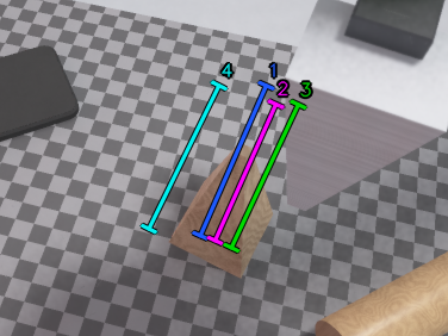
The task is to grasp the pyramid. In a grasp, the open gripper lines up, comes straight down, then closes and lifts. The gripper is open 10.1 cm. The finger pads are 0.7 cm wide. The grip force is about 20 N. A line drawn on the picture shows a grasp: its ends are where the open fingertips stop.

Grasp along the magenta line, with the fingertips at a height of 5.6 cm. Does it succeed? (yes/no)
yes
